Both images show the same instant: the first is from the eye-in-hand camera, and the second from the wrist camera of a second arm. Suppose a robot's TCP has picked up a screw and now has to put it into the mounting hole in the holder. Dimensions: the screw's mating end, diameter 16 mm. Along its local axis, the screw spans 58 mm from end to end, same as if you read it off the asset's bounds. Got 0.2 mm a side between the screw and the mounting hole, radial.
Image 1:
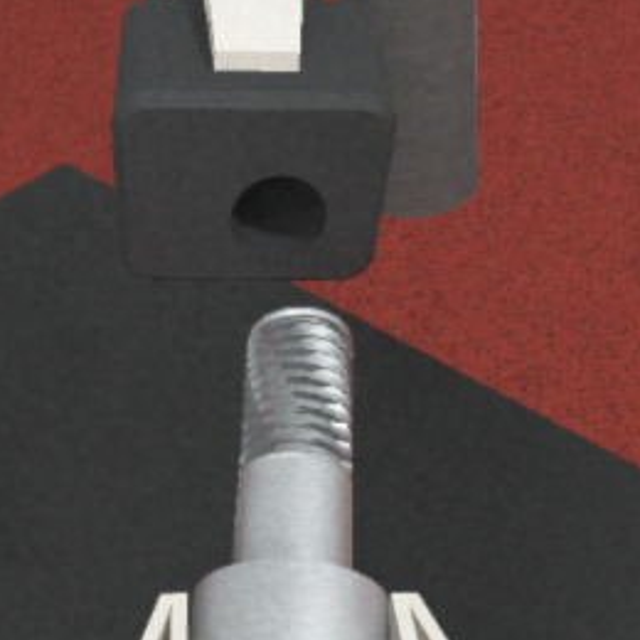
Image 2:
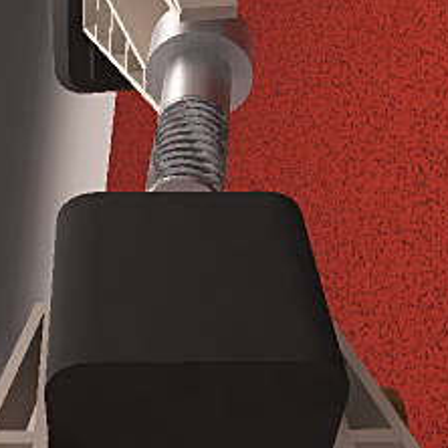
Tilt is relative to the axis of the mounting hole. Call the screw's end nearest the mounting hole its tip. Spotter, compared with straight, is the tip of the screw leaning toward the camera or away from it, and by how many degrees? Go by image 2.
Away from the camera, 3.3°
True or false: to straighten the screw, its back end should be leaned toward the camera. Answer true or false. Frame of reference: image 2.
false
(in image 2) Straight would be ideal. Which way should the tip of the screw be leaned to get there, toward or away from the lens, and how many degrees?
Toward the lens, 3.3°
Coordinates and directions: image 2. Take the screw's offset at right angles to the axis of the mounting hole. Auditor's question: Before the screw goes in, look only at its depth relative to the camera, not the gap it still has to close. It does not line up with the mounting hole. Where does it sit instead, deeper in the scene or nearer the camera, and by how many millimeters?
Deeper in the scene, 1.9 mm
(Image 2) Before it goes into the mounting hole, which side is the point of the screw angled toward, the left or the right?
It's angled toward the left.
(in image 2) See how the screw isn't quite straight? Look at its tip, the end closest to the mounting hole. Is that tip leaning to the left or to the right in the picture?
Left
